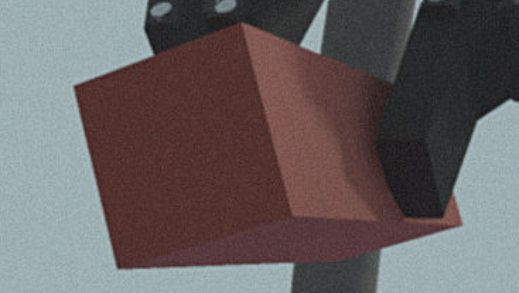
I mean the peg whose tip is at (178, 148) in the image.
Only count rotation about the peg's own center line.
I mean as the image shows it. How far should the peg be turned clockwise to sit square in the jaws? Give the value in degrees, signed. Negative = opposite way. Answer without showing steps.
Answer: 17.0
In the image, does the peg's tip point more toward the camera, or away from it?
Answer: toward
